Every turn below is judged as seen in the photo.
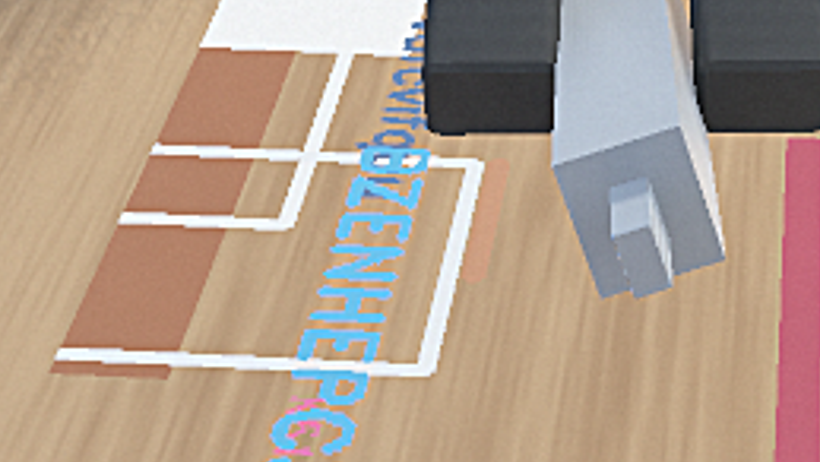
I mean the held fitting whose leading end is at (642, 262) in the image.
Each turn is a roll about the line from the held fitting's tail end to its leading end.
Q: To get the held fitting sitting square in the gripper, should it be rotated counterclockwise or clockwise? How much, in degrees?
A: 18.2 degrees clockwise
